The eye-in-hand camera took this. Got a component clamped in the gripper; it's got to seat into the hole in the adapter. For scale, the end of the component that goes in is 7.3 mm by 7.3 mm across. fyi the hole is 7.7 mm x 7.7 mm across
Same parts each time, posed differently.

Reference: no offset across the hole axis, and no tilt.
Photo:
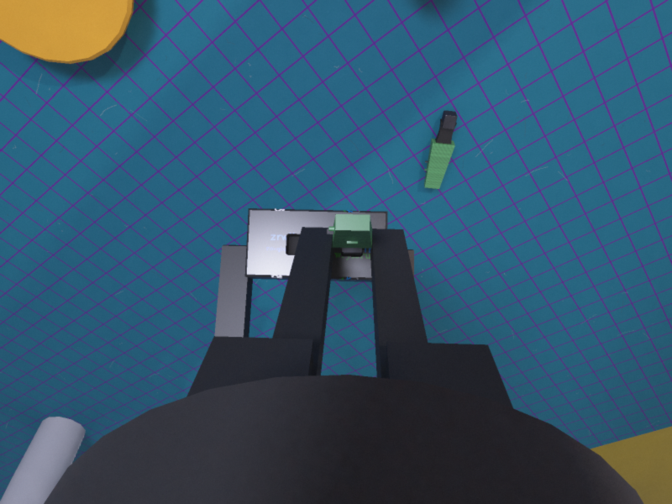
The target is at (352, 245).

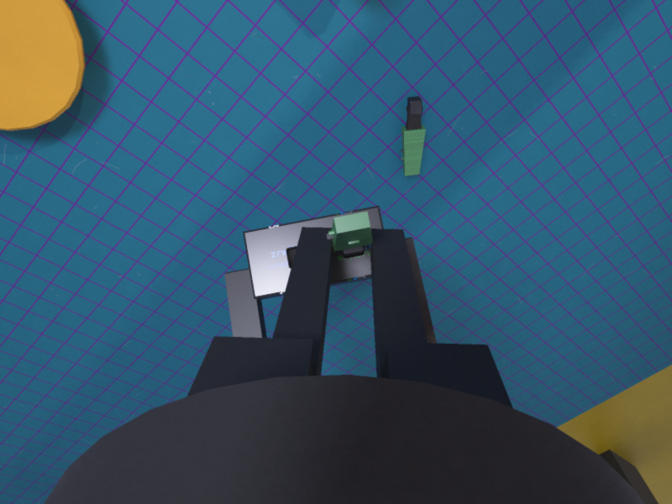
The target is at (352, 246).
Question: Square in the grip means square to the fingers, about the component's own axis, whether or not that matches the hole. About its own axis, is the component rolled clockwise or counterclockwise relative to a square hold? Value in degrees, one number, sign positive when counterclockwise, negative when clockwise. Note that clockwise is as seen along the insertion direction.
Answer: 12
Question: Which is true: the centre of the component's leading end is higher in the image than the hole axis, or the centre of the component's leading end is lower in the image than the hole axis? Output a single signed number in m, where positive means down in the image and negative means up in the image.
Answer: 0.0000
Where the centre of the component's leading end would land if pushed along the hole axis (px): (351, 246)

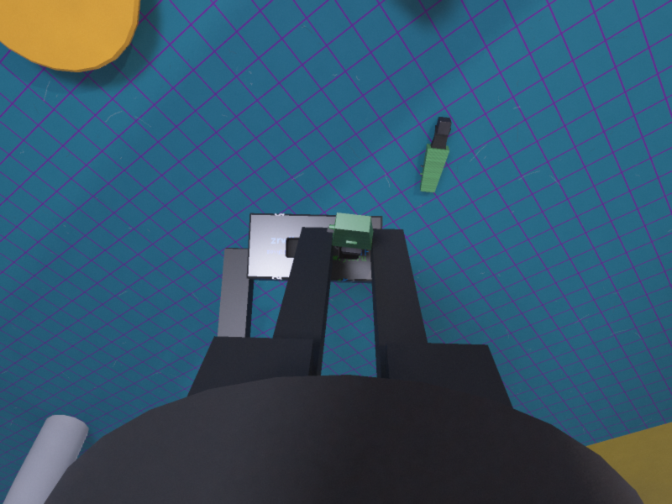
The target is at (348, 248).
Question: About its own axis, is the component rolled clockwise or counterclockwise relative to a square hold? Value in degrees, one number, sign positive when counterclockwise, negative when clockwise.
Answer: -5
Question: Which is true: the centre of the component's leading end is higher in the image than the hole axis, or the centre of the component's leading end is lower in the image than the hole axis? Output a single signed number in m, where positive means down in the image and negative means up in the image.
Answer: -0.0001
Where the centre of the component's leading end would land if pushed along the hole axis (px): (352, 248)

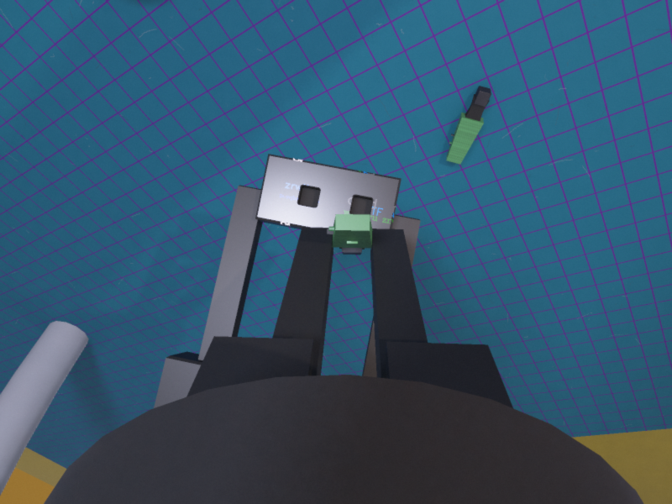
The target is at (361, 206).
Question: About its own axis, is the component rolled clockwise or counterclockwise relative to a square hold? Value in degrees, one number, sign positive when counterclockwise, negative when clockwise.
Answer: 0
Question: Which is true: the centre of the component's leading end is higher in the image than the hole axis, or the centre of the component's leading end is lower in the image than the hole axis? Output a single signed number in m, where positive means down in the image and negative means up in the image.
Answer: 0.0160
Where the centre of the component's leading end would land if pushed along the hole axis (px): (352, 246)

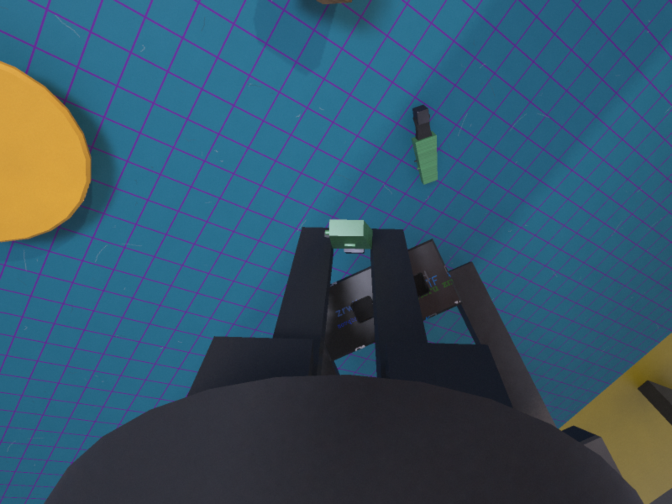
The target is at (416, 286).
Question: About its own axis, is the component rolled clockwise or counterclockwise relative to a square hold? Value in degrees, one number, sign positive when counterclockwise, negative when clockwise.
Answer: 0
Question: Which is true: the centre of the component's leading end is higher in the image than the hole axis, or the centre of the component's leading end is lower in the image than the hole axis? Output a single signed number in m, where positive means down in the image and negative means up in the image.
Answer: -0.0161
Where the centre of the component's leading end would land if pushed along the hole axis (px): (355, 244)

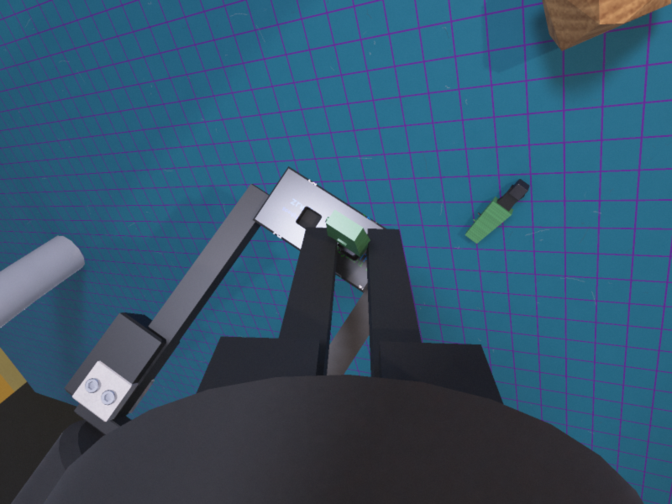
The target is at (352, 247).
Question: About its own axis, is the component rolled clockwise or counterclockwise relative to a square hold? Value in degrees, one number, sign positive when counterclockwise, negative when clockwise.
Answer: -32
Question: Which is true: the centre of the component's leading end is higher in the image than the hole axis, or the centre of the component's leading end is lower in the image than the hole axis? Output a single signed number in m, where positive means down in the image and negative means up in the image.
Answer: 0.0000
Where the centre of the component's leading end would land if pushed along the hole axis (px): (352, 247)

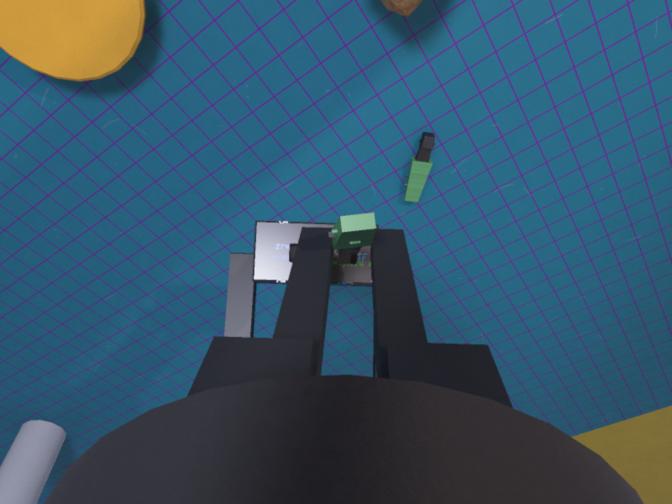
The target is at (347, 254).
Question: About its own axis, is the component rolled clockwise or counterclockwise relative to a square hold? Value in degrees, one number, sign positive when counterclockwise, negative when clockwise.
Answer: 8
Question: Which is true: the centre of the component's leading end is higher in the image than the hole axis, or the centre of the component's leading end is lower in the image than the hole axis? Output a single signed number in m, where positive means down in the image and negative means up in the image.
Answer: -0.0003
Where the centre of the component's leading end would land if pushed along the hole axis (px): (344, 253)

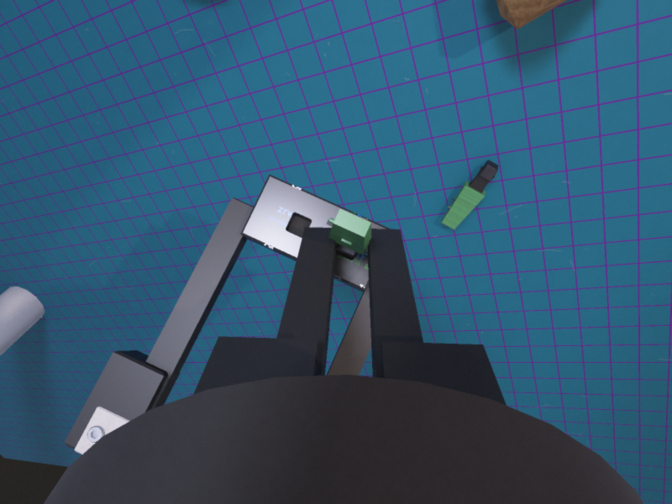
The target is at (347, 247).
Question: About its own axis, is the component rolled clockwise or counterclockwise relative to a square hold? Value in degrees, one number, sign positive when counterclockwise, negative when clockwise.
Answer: -23
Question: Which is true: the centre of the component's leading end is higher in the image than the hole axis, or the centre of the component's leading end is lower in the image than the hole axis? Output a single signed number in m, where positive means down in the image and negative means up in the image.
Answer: 0.0000
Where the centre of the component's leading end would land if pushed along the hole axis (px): (347, 247)
